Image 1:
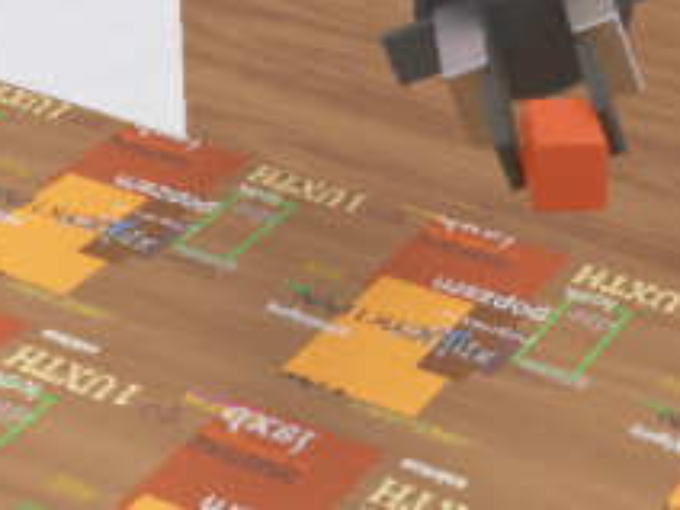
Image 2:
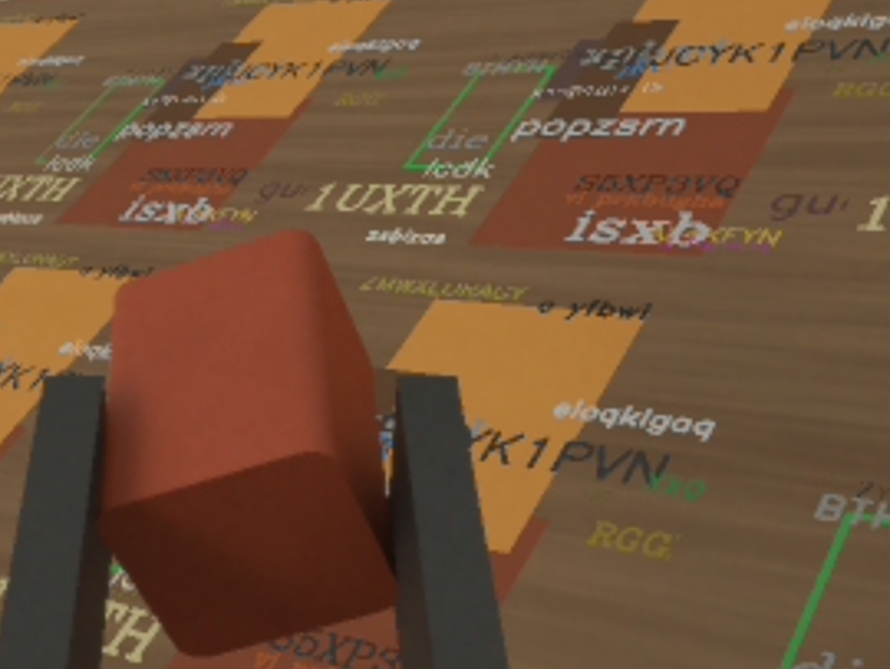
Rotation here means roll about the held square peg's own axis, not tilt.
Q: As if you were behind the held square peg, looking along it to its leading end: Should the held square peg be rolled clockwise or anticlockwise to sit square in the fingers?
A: Clockwise
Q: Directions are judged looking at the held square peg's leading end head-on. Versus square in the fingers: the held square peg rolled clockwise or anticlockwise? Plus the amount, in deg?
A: Clockwise, 21°
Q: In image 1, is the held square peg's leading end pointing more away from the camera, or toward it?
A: Toward
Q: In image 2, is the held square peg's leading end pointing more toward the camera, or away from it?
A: Away
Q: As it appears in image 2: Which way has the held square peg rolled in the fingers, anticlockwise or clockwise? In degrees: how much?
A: Anticlockwise, 21°
